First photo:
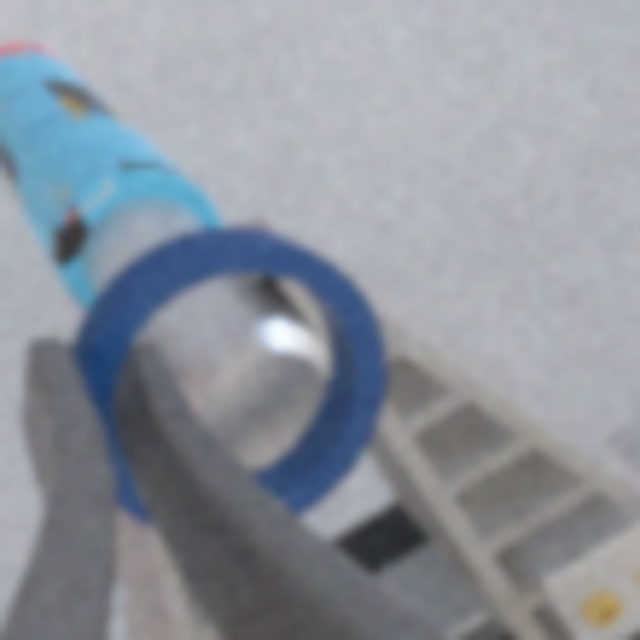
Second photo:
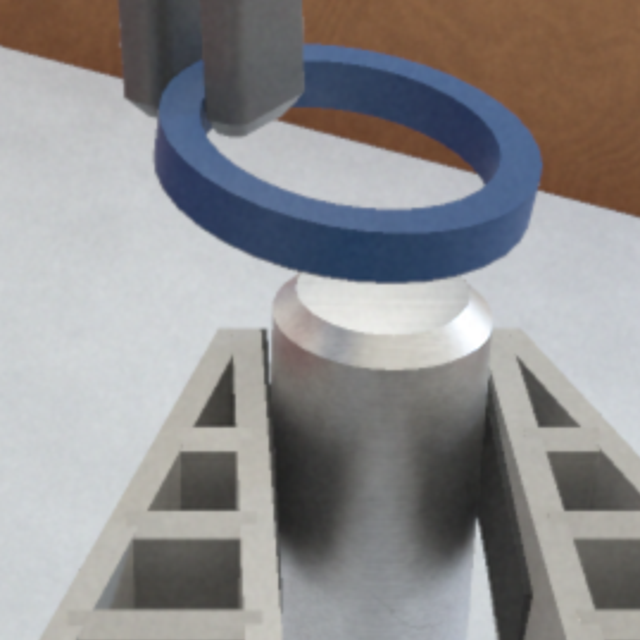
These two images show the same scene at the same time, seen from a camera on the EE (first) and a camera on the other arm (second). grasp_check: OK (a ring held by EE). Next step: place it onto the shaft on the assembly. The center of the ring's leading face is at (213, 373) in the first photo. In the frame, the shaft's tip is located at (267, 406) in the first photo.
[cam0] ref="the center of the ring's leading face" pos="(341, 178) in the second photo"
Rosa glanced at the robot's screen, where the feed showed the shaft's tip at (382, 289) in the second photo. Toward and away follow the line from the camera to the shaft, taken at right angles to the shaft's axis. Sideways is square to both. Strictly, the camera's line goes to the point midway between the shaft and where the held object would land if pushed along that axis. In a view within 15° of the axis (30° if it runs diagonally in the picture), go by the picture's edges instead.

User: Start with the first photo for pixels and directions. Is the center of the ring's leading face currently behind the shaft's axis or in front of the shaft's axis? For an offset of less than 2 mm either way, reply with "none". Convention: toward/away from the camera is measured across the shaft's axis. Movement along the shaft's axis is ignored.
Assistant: In front

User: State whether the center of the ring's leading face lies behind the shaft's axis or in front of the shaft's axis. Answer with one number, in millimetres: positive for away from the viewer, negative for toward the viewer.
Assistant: -10

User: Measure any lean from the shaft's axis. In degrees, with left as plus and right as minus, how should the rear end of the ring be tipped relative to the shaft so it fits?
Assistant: +6°

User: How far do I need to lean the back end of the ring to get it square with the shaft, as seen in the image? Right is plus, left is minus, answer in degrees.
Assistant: -6°
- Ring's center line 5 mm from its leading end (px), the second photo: (349, 128)
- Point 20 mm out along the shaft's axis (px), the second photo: (394, 68)
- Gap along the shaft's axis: 6 mm
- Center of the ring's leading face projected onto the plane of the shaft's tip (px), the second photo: (338, 233)
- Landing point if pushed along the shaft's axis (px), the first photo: (196, 351)
